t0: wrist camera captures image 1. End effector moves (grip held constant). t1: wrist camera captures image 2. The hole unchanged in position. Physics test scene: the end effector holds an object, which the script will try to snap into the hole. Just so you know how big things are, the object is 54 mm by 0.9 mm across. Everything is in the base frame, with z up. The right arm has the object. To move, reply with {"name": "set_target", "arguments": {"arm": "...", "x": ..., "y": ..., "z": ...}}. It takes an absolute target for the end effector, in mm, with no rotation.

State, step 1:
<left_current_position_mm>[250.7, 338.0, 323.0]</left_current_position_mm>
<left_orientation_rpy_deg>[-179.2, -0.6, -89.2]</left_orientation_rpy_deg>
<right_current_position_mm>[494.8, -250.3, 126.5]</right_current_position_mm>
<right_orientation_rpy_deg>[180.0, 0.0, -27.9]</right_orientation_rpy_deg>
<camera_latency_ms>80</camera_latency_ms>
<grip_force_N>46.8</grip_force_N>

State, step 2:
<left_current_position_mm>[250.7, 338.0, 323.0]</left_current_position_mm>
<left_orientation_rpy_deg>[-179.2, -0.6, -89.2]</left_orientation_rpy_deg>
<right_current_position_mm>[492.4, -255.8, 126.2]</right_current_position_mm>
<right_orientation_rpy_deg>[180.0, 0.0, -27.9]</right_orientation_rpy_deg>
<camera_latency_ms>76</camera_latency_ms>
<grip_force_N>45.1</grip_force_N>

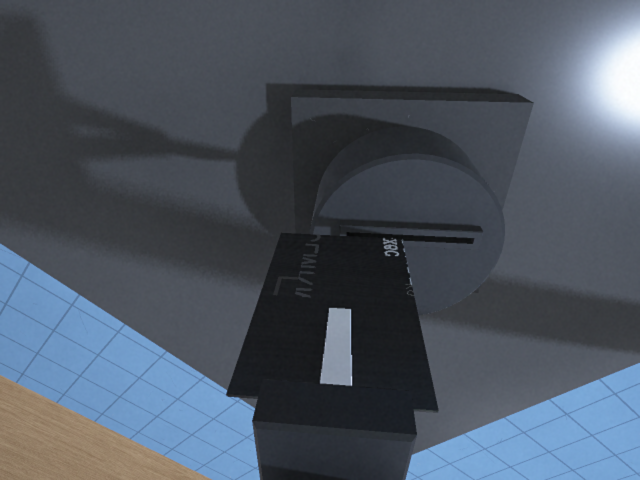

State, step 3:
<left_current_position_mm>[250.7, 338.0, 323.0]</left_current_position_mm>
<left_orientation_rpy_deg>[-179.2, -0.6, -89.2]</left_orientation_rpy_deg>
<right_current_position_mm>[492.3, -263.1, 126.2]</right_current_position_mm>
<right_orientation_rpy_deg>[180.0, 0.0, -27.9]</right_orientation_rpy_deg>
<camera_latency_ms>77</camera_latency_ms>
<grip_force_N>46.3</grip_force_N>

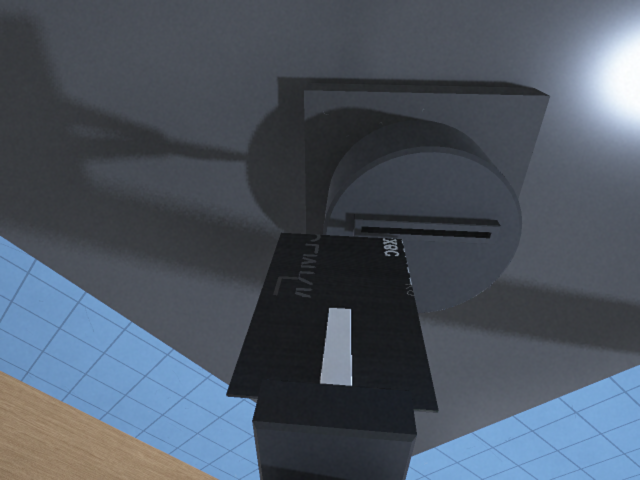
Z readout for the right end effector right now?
126.2
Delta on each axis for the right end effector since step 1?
[-2.5, -12.8, -0.3]
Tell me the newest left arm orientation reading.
[-179.2, -0.6, -89.2]
